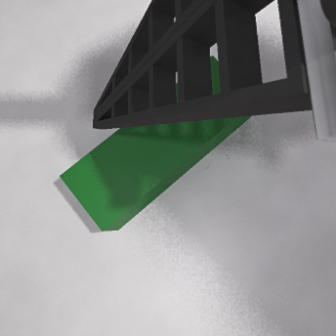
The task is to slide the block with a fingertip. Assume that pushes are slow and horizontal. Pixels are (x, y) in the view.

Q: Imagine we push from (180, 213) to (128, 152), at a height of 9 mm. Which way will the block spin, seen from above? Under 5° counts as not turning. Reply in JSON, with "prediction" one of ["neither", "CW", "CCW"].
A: {"prediction": "CW"}
